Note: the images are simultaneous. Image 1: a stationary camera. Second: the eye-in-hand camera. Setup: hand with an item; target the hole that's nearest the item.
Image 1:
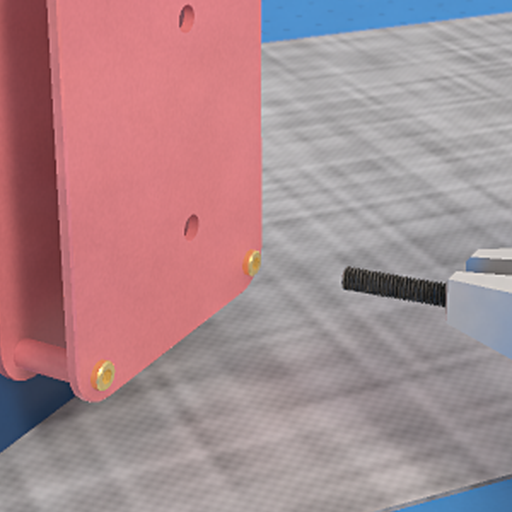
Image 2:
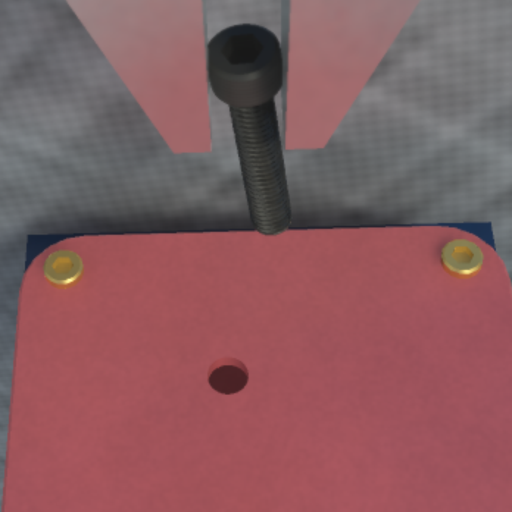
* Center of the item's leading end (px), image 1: (345, 277)
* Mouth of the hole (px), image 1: (191, 227)
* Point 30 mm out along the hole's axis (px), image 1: (347, 262)
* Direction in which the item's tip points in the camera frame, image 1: [-0.93, -0.13, 0.35]
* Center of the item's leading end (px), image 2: (271, 219)
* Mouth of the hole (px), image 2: (227, 375)
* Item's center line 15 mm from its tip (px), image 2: (255, 126)
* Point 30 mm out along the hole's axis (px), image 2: (220, 234)
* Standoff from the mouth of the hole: 32.1 mm
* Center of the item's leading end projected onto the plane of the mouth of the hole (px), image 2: (271, 372)
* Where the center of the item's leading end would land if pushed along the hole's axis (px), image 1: (176, 239)
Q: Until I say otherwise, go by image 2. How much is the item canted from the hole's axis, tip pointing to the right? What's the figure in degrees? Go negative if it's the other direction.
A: 6
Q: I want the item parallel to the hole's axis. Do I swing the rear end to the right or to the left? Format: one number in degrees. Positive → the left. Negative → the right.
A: -6
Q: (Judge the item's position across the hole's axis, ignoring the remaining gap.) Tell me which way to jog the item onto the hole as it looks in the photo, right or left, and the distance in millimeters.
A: Left, 5.0 millimeters
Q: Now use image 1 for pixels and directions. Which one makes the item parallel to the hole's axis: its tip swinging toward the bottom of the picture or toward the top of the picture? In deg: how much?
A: 3° up
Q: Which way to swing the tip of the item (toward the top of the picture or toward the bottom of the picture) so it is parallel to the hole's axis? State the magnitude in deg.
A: 3° up
